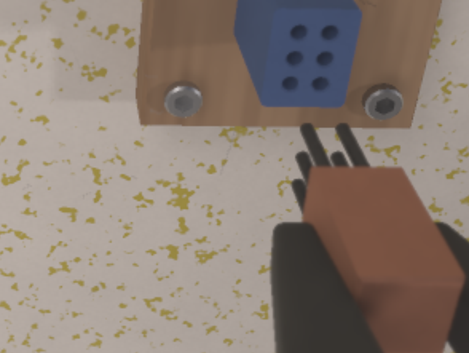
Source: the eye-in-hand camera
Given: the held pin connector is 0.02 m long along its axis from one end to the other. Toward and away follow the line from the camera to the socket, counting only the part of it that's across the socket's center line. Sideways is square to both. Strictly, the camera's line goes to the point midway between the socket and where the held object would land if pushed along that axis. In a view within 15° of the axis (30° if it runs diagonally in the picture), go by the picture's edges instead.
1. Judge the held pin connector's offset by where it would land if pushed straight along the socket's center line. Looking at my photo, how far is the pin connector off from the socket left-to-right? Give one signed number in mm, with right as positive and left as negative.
-3.6 mm
